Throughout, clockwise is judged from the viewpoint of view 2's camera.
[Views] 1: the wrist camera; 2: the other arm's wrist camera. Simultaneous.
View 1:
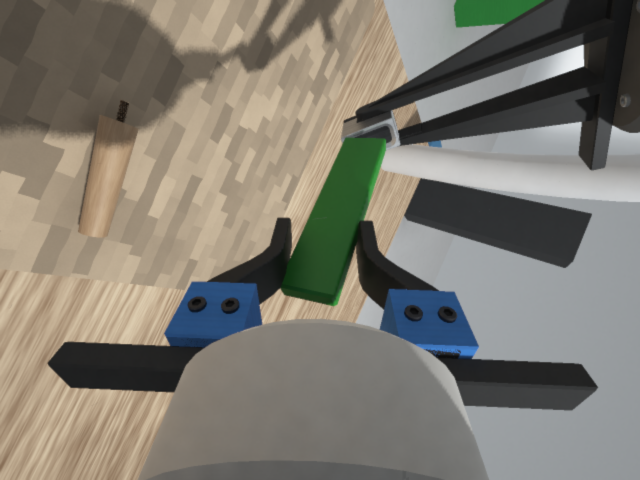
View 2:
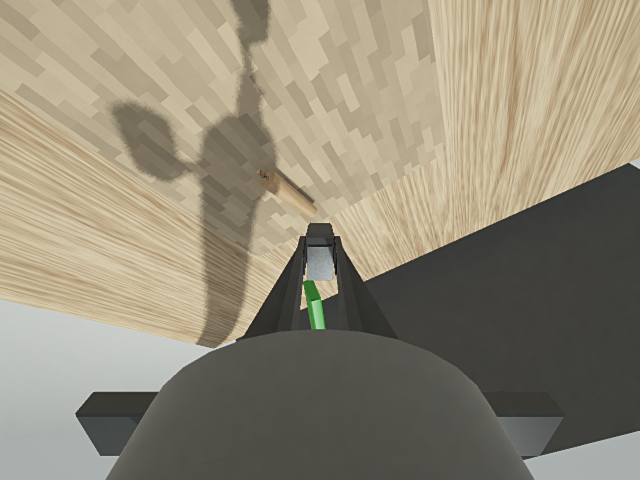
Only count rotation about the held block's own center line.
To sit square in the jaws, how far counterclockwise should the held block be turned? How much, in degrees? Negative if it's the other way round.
12

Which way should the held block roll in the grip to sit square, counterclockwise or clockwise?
Counterclockwise
